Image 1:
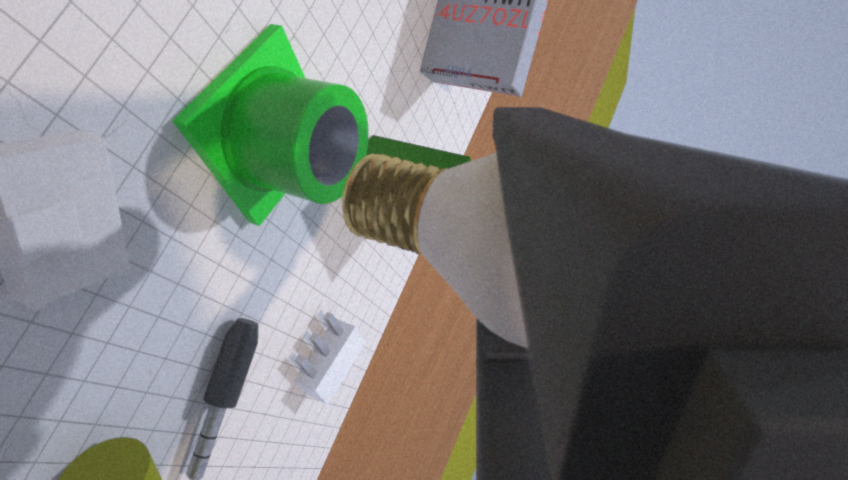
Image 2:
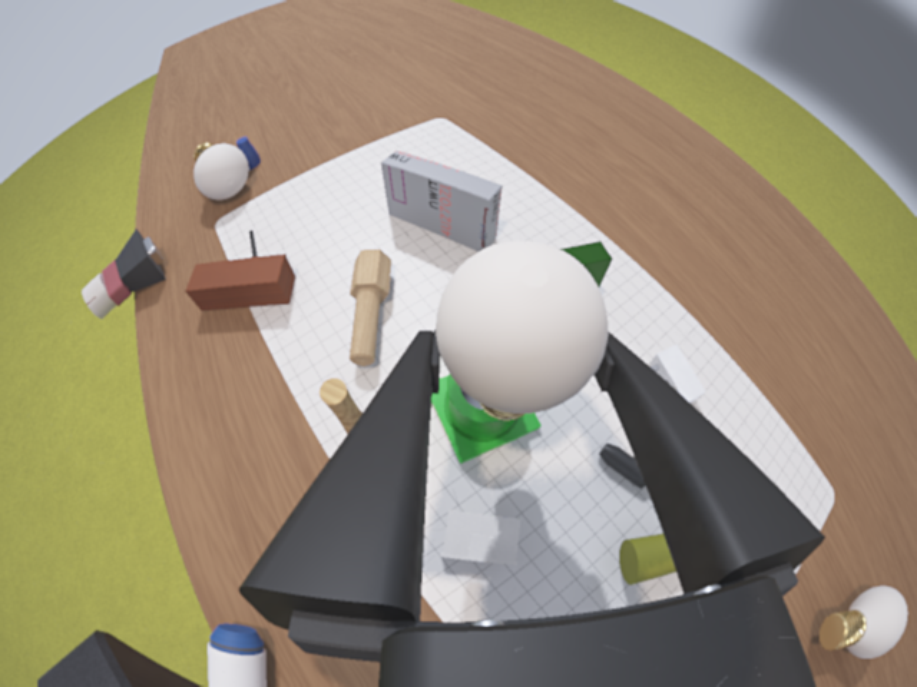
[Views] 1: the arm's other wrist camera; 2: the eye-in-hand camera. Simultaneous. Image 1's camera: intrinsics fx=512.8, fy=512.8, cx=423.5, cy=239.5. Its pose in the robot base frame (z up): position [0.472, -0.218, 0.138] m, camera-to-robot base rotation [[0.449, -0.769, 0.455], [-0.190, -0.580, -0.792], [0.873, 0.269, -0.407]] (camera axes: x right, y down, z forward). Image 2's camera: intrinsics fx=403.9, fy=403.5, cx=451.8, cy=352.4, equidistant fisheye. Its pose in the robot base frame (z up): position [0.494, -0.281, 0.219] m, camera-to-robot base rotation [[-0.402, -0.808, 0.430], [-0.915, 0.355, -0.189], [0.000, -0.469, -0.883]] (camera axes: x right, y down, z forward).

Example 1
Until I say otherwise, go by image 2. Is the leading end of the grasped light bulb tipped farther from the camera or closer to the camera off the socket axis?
Farther

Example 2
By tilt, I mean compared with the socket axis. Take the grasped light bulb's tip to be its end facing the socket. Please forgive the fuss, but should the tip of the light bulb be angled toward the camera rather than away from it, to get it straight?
Yes

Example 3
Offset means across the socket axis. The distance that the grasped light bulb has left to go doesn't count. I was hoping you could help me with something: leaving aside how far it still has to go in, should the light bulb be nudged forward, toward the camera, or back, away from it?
back

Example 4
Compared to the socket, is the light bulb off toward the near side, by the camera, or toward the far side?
Toward the near side, 11.3 mm.

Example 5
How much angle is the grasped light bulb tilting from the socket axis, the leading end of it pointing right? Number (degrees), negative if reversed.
1

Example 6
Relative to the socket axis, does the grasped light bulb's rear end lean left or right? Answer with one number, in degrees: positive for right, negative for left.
-1

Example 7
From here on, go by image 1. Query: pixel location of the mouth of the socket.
(335, 146)

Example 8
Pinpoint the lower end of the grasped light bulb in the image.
(366, 194)

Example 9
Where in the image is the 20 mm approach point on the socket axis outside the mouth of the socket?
(385, 158)

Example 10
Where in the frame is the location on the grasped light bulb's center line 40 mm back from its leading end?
(487, 226)

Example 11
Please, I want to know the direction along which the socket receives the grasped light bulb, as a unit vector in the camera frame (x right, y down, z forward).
[-0.87, -0.27, 0.41]

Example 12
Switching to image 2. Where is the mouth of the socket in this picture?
(486, 384)

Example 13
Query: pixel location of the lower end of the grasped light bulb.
(505, 393)

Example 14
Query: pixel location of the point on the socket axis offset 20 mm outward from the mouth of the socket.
(489, 367)

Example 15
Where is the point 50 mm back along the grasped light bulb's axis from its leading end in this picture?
(519, 339)

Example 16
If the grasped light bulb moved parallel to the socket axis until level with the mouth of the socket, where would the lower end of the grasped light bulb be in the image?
(500, 409)

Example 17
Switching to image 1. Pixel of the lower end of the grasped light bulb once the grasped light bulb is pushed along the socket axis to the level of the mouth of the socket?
(311, 179)
